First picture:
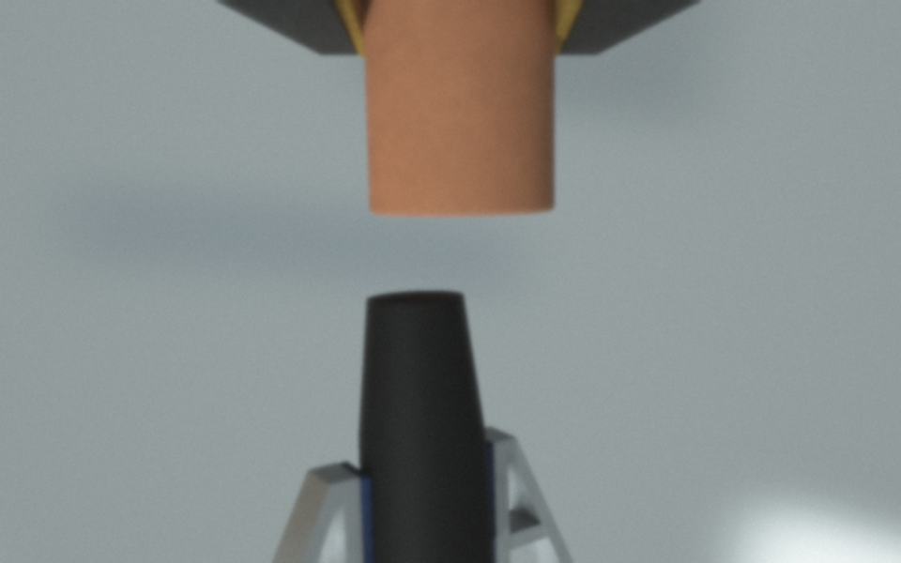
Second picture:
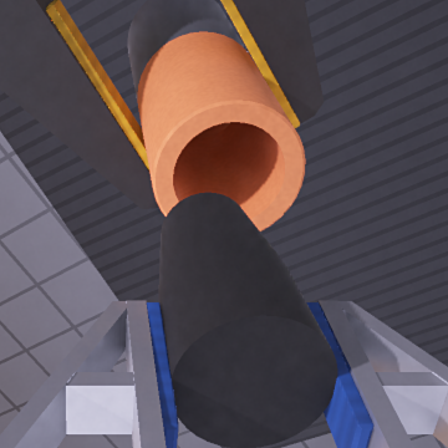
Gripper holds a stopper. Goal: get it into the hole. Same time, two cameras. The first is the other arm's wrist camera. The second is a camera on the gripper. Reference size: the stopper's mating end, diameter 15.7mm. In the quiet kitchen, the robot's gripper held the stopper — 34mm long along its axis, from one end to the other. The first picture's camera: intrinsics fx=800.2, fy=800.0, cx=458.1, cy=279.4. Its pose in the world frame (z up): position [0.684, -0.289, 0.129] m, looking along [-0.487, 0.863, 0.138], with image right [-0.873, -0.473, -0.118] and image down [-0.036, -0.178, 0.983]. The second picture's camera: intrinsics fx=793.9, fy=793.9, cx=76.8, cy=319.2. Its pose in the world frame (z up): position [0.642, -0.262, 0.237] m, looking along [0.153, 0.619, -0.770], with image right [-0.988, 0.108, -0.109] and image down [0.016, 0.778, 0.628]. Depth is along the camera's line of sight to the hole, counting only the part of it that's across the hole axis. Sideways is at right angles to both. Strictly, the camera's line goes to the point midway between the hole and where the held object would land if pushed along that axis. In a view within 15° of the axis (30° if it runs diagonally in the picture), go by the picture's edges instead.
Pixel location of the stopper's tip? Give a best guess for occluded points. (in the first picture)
[415, 296]
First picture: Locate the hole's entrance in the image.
[461, 211]
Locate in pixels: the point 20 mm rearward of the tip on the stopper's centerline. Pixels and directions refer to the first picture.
[423, 456]
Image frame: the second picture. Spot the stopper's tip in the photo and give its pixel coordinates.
[204, 232]
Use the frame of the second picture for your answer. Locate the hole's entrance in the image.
[228, 175]
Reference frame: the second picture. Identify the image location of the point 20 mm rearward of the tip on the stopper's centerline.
[229, 311]
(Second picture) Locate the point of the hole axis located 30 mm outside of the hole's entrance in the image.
[270, 287]
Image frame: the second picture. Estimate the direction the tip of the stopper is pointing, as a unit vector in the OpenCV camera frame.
[-0.01, -0.54, 0.84]
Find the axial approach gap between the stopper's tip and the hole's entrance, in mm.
10.3
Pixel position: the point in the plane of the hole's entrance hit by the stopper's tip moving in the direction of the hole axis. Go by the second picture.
[195, 199]
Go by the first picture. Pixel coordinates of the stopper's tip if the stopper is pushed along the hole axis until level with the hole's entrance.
[413, 212]
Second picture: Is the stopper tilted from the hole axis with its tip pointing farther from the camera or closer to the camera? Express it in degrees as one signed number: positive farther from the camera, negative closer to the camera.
1
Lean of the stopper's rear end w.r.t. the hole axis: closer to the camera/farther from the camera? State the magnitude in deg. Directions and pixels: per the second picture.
1° closer
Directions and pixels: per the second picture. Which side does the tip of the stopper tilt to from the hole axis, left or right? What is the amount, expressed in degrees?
1° left
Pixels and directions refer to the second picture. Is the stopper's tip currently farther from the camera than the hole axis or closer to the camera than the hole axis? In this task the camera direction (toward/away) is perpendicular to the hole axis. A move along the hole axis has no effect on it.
farther
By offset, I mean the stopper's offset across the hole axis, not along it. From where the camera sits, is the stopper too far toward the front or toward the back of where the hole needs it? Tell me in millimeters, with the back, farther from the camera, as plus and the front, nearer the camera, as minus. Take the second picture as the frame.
+1.8 mm
